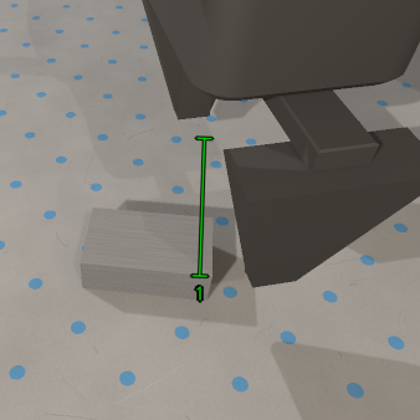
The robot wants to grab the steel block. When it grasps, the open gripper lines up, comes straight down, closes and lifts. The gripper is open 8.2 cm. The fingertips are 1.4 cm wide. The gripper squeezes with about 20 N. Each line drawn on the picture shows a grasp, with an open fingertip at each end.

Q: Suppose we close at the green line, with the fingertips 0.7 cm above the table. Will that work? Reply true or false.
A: false
